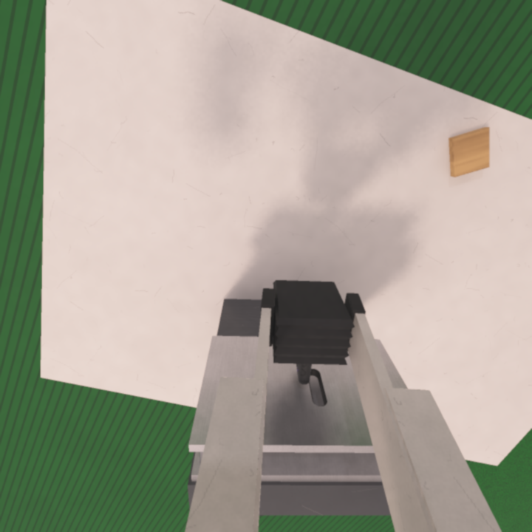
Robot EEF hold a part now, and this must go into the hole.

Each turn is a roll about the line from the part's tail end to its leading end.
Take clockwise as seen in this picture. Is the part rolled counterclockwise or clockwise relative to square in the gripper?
counterclockwise
